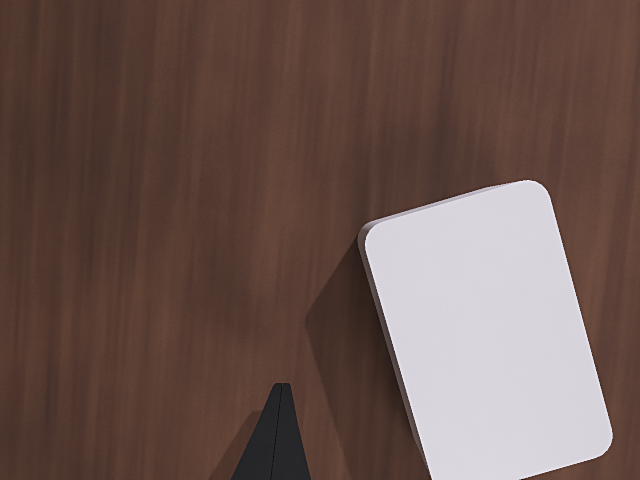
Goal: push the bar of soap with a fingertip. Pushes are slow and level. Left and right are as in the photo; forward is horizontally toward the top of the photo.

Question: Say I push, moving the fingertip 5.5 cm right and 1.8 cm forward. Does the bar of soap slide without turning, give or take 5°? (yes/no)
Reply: yes
